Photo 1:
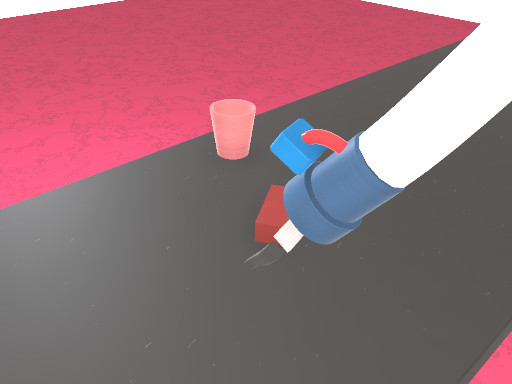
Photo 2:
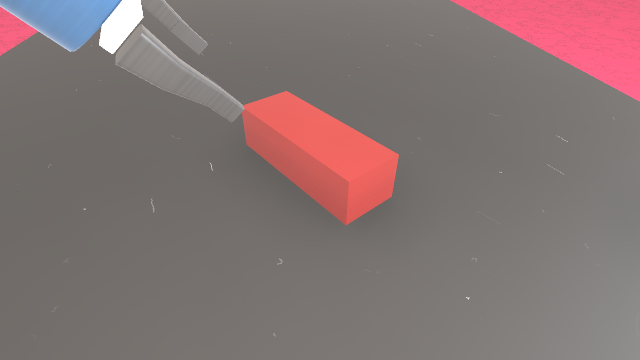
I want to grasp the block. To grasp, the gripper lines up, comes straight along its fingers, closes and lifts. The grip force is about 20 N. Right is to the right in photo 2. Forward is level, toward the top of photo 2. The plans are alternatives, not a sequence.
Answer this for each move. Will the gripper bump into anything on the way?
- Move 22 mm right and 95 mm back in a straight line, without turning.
No
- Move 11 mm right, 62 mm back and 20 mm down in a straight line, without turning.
No
